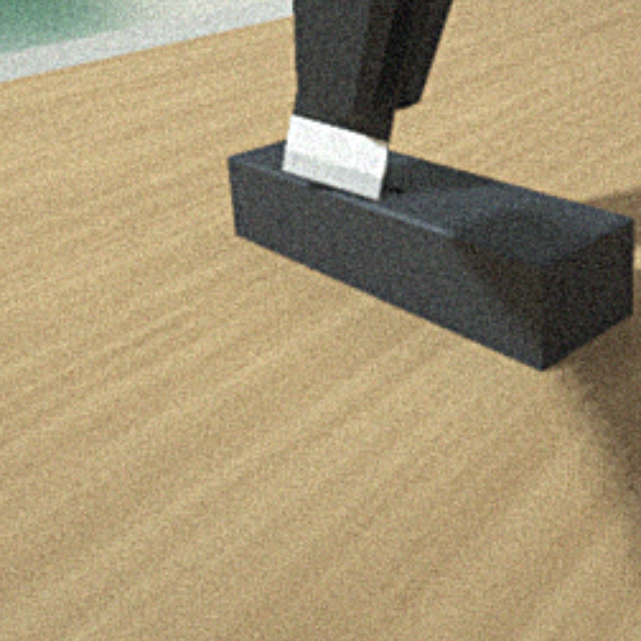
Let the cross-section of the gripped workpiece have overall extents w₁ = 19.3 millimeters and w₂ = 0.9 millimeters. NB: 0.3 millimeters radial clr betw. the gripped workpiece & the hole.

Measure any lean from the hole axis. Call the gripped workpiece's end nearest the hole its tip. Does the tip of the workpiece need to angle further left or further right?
Further right
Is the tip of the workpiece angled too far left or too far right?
Too far left
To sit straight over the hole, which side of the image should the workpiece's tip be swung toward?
Right
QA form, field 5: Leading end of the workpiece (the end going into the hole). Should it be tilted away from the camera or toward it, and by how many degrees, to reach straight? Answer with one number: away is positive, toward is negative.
4.1°
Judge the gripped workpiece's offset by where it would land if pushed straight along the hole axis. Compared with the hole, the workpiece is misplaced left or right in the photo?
Left
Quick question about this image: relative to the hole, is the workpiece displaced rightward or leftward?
It's displaced leftward.
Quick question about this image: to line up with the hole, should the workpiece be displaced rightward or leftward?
It should be displaced rightward.
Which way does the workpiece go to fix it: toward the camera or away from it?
Away from the camera, 6 mm.
